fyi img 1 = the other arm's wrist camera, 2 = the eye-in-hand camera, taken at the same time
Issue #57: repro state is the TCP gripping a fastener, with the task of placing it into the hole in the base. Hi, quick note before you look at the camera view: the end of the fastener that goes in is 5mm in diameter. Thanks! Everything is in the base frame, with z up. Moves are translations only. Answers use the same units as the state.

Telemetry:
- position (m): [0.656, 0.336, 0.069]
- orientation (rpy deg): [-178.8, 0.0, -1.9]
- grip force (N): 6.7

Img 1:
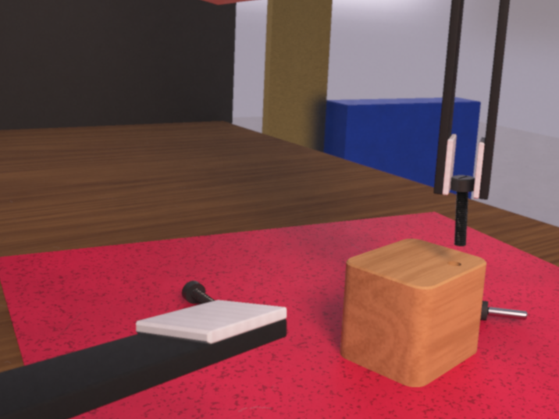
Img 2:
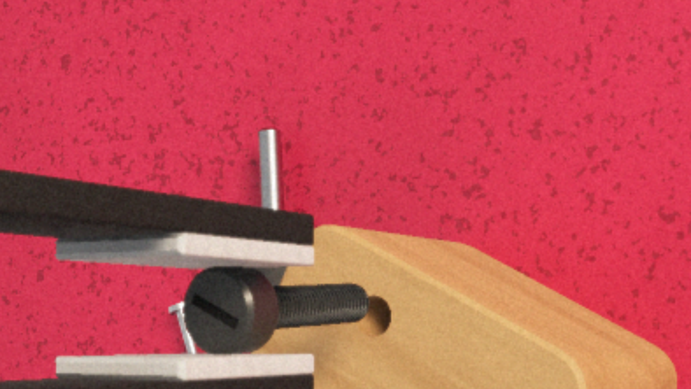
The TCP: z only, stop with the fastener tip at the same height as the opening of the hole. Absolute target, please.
[0.656, 0.336, 0.060]
